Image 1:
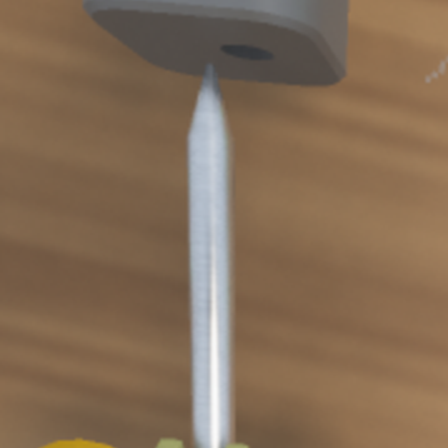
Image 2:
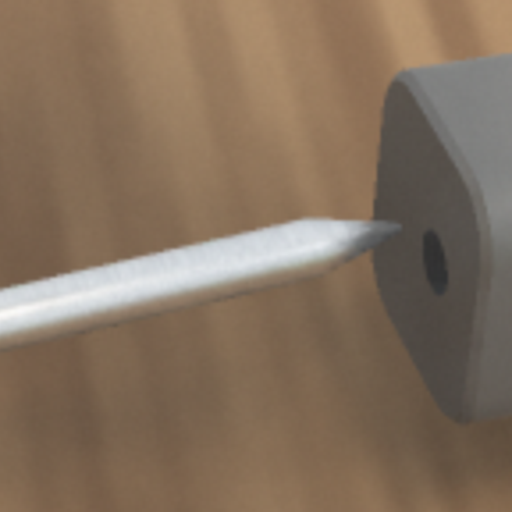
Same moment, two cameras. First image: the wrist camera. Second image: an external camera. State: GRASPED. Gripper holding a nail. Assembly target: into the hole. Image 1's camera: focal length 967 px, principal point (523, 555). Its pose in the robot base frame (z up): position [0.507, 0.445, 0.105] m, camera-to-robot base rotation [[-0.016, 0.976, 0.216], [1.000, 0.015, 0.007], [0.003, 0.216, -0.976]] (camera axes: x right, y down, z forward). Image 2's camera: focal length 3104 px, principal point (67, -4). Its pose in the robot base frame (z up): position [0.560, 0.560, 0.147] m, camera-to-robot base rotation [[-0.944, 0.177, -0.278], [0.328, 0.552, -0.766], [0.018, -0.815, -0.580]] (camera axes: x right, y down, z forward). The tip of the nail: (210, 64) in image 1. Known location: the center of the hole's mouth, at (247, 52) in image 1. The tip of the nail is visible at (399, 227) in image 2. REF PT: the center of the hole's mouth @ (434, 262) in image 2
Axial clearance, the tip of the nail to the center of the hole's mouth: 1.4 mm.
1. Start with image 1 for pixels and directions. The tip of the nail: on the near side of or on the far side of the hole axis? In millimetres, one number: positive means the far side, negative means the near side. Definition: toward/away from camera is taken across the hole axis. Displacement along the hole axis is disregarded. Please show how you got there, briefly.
Image 1: tip at (210, 64), hole at (247, 52)
Image 2: tip at (399, 227), hole at (434, 262)
Let g be the gap along the axis, d the offset away from image 1's camera, and s the offset to the right in image 1
s ≈ -3.1 mm
In image 1 it looks 1.4 mm out along the axis: 0.97 g + 0.23 d = 1.4
In image 2 it looks -2.7 mm across the axis (down is positive): 0.51 d + 0.86 s = -2.7
Solving: g = 1.5 mm, d = -0.1 mm
So: -0.1
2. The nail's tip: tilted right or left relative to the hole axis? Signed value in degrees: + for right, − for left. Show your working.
Tip at (210, 64)
30 mm back along its center line: (213, 413)
If it were straight, that would be at (206, 416)
The difference has a component of 6.3 px right
At about 11.24 px/mm, that's 6.3 / 11.24 = 0.6 mm
Its tail end leans asin(0.6 / 30) = 1° that way, so its tip points left
So: -1
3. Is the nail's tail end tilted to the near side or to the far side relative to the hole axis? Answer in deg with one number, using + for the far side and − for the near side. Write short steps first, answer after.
If it were straight, the nail would be seen about 78° from end-on
It's seen about 83° from end-on
Its tail end leans 83 - 78 = 5° to the far side, so its tip points to the near side
So: 5
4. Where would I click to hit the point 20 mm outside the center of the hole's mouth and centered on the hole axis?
(243, 291)
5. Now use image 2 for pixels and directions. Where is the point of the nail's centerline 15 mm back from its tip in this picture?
(184, 278)
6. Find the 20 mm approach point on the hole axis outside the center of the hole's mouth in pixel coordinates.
(145, 311)
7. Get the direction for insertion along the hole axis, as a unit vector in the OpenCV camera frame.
[0.96, -0.14, 0.23]
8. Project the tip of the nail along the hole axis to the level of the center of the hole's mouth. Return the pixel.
(420, 224)
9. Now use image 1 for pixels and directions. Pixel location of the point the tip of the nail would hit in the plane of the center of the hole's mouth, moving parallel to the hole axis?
(210, 46)
